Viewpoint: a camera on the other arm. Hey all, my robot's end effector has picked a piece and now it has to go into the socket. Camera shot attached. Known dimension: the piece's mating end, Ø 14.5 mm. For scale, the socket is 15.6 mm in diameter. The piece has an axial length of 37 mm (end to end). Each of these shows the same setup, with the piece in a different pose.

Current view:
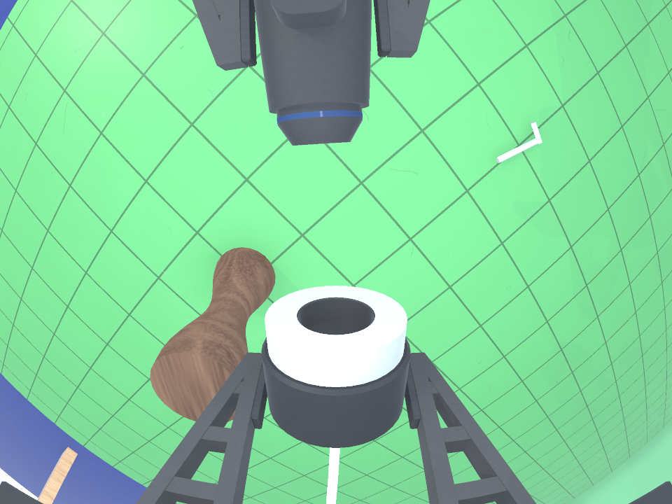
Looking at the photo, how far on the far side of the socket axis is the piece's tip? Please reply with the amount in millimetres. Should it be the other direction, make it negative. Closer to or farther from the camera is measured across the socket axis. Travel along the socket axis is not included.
-2.9
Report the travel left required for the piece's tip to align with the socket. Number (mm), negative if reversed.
-2.6
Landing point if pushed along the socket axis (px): [323, 321]

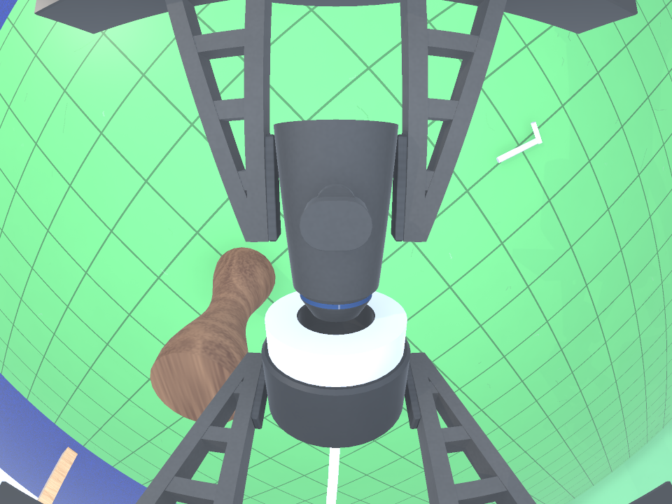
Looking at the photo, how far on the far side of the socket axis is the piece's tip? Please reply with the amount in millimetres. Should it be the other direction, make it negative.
0.0
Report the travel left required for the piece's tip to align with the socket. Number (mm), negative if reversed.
0.0
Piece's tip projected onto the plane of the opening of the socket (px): [336, 314]

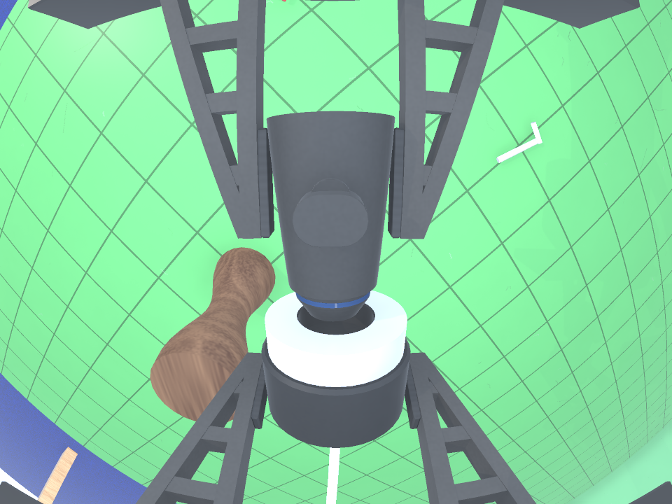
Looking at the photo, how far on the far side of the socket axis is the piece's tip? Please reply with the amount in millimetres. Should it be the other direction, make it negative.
-1.7
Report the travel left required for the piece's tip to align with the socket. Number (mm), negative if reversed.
-0.5
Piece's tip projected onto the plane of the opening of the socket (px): [333, 318]

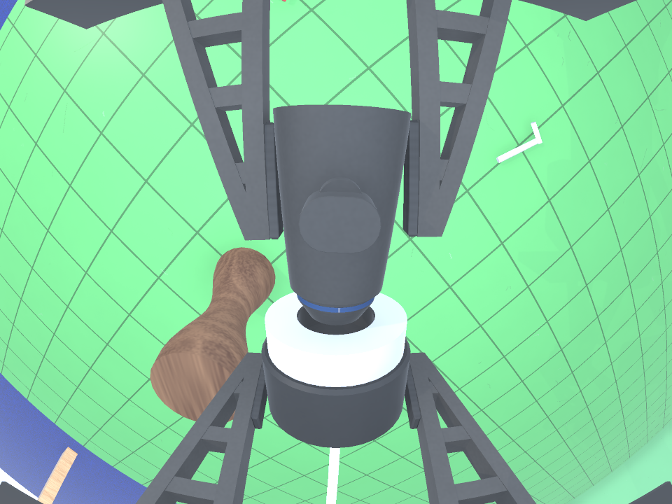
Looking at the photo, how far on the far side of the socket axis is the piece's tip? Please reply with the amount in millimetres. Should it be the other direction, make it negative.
-4.3
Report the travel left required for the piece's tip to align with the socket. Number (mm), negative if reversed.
-0.2
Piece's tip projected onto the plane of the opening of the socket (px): [335, 324]

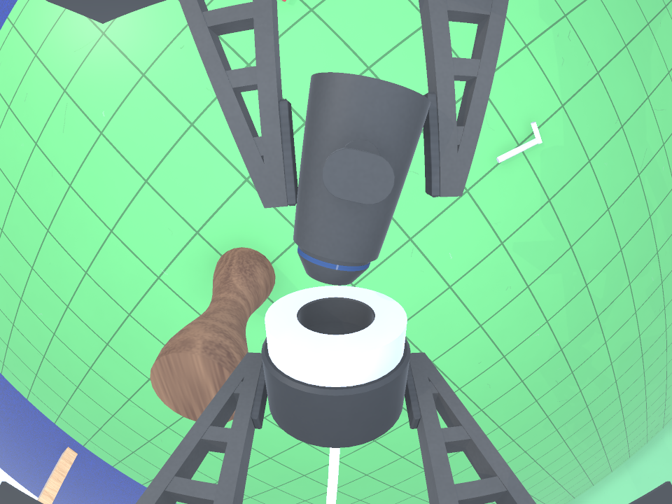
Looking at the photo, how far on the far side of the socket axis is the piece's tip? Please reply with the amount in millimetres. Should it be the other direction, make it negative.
+1.3
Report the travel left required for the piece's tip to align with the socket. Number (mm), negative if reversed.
-1.2
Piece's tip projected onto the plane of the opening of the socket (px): [330, 311]

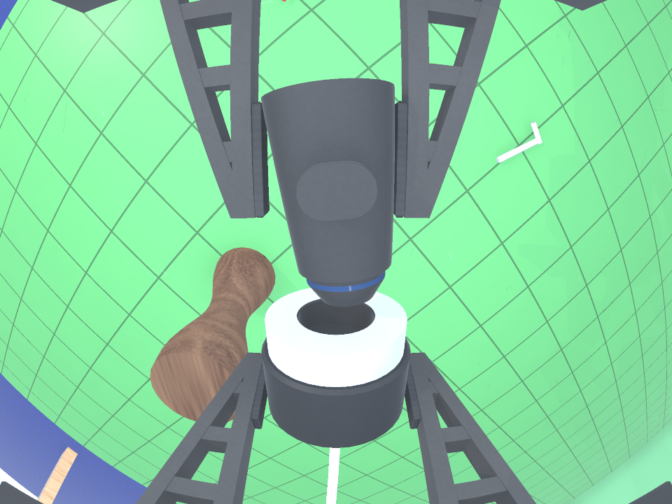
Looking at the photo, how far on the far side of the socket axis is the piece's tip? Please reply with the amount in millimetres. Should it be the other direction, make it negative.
-4.0
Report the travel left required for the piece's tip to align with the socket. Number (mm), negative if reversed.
+2.3
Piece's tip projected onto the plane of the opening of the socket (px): [347, 323]

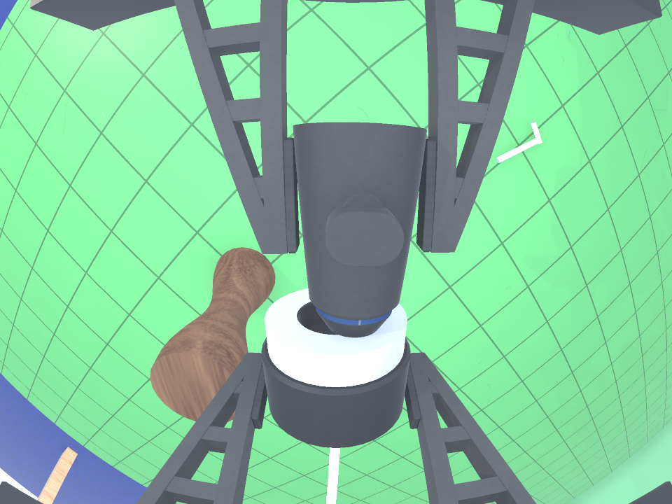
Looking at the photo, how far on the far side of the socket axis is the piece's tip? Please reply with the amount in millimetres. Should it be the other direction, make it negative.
-4.4
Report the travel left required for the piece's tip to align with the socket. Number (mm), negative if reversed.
+3.5
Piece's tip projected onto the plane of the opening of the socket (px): [353, 325]
